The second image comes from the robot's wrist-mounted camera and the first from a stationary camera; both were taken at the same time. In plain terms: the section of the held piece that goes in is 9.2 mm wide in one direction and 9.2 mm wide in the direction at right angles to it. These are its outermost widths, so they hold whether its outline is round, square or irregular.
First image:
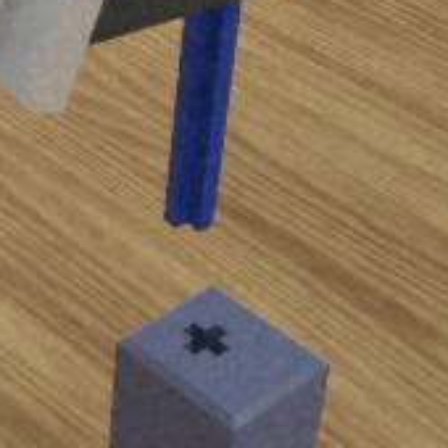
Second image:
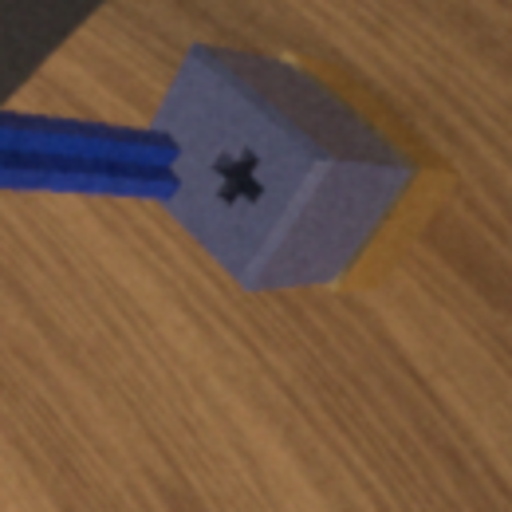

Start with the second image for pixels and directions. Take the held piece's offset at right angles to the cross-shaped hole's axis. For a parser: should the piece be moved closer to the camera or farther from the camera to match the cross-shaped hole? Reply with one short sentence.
It should be moved farther from the camera.
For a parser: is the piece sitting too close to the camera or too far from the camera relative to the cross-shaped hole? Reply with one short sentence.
It is too close to the camera.
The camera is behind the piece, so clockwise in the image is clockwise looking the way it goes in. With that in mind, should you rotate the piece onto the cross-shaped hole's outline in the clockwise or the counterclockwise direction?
Rotate it in the counterclockwise direction.
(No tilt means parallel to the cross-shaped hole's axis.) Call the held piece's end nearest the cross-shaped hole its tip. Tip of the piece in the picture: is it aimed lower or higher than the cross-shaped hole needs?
lower
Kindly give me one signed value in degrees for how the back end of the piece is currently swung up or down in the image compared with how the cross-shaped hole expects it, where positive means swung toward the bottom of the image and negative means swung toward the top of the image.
-3°
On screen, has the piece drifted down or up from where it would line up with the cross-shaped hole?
Up
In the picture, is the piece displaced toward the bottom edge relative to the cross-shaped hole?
No
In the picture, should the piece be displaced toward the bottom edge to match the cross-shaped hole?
Yes
